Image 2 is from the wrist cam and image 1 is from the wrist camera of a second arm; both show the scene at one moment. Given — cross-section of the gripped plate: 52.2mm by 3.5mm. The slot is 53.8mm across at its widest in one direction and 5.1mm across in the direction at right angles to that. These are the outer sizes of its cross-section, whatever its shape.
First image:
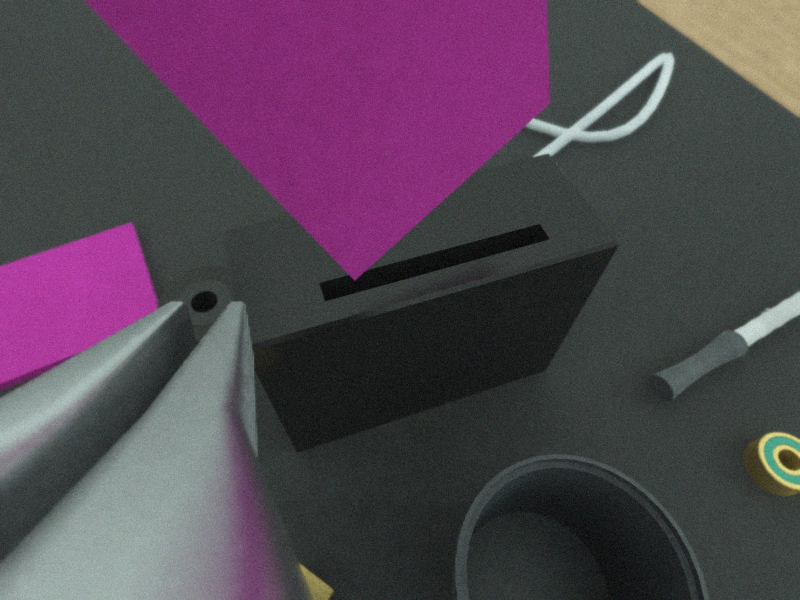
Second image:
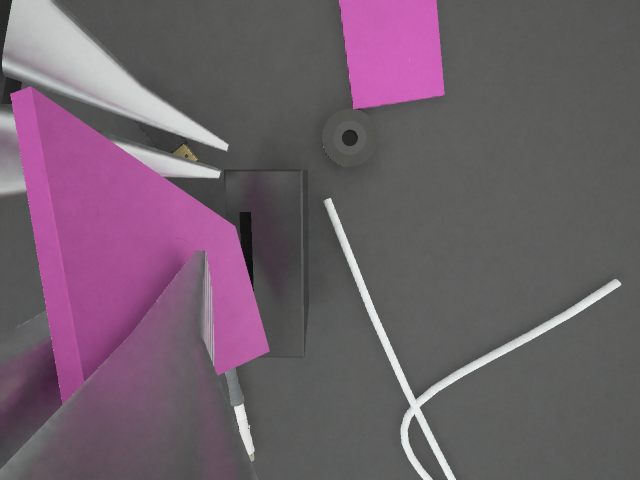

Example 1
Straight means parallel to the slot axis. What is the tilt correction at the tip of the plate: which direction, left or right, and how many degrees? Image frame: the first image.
Left, 16°
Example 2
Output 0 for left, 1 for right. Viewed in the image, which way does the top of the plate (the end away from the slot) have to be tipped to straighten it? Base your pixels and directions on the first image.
1
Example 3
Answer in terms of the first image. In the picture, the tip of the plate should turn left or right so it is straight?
left
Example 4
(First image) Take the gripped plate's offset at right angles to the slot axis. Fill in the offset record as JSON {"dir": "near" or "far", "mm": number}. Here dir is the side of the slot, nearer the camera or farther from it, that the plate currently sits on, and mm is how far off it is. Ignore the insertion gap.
{"dir": "far", "mm": 4}
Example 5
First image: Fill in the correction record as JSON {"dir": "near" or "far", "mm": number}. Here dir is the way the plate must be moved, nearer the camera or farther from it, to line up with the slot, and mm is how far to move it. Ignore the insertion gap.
{"dir": "near", "mm": 4}
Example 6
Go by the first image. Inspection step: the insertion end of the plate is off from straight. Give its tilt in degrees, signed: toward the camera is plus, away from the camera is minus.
-15°
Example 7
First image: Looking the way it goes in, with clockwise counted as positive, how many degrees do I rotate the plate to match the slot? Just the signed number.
+19
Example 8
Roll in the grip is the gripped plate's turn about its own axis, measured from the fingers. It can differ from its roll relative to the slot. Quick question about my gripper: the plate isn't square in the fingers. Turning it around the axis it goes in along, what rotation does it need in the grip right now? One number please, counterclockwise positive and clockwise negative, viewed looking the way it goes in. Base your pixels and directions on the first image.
-18°
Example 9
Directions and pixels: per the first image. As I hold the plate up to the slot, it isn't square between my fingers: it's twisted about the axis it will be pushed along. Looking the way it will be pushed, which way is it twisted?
Counterclockwise
